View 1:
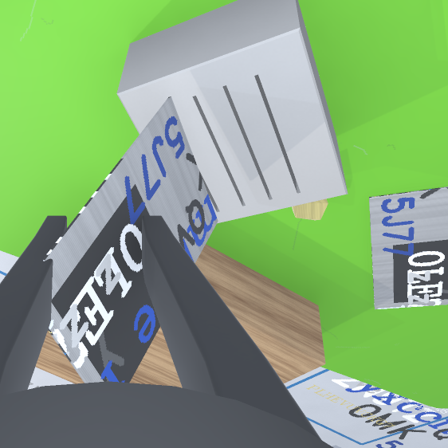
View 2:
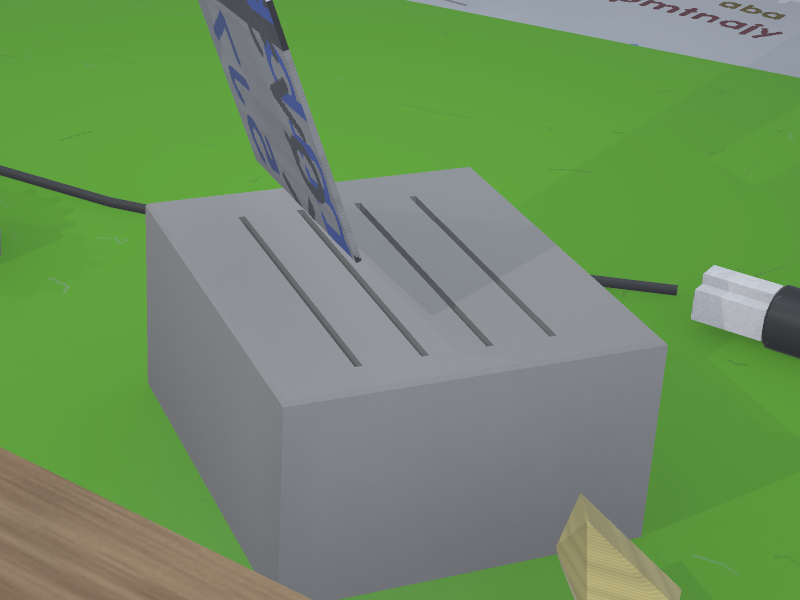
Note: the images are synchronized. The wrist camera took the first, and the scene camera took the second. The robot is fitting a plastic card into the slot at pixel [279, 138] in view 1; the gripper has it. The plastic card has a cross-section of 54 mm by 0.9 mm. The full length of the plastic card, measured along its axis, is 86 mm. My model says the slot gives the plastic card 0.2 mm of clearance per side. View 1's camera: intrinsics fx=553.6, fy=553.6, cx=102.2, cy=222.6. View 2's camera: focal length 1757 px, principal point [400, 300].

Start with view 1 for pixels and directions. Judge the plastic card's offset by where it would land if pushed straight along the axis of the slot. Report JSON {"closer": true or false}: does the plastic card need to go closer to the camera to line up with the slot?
{"closer": true}
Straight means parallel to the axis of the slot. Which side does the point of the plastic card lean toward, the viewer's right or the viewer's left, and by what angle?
The viewer's right, 20°
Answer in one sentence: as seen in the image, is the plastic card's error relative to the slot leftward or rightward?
Its error is leftward.
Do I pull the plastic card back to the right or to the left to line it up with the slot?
right
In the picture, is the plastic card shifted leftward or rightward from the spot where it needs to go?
It's shifted leftward.
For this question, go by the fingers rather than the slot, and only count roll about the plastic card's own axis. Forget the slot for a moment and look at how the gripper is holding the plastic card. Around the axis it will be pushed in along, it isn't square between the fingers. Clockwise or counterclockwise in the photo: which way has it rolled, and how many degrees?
counterclockwise, 27 degrees
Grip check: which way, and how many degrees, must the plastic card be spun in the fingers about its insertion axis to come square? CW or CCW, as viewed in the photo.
CW 27°
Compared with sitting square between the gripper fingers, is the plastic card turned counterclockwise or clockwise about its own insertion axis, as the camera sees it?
Counterclockwise
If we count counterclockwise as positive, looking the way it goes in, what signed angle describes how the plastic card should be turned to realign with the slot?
2°
